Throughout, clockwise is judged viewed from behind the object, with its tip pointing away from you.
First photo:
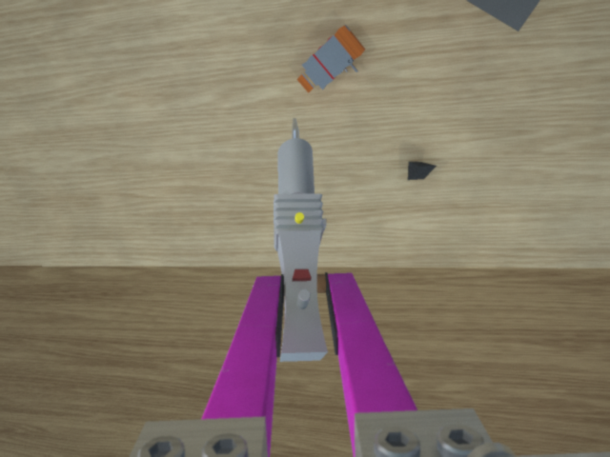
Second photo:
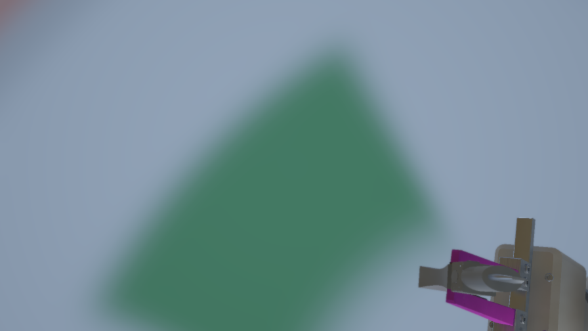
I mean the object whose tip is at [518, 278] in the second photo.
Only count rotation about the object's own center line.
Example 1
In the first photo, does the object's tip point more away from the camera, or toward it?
Away

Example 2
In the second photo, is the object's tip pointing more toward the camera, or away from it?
Toward

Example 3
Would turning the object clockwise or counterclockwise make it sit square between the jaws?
Counterclockwise
